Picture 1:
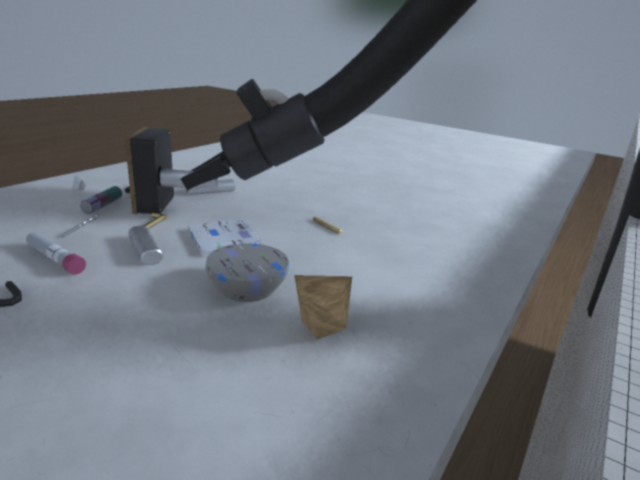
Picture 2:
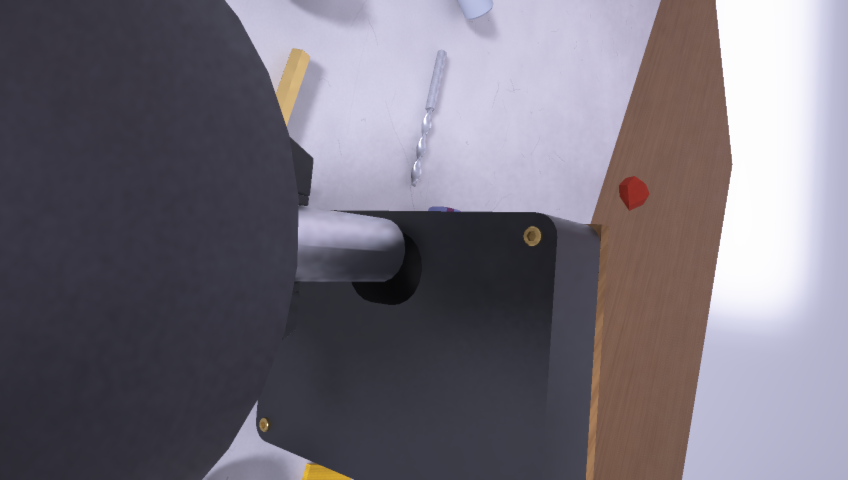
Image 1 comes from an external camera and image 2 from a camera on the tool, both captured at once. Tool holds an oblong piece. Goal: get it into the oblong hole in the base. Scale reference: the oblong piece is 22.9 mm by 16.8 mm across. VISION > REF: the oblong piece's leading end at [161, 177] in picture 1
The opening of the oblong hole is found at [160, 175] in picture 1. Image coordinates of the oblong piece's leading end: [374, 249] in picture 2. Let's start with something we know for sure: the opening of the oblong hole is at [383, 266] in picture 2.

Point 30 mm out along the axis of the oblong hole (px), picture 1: [183, 177]
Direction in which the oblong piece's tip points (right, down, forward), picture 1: [-1.00, -0.06, -0.05]
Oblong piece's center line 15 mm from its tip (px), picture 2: [333, 245]
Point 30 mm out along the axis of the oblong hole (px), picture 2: [297, 263]
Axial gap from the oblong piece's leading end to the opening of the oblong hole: 3.1 mm
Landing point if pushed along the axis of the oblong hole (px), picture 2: [381, 249]
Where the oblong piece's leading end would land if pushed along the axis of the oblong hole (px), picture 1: [159, 177]
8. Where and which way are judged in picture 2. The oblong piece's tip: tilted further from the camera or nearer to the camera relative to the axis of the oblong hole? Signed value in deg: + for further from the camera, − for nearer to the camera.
0
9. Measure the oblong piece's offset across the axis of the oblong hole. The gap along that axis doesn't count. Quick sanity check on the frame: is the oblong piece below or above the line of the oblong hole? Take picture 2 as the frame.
Above
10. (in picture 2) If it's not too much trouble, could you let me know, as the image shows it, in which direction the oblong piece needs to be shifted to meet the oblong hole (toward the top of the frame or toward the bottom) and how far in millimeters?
Toward the bottom of the frame, 4.6 mm
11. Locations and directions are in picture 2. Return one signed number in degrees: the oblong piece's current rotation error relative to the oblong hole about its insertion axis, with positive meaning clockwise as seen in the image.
2
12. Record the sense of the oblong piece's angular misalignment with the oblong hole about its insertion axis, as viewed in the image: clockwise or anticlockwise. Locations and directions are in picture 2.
clockwise
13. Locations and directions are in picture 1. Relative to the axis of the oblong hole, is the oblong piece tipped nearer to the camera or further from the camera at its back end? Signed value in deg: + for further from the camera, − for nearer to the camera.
0
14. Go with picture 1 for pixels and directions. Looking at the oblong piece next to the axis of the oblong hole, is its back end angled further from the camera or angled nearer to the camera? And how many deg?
0 degrees
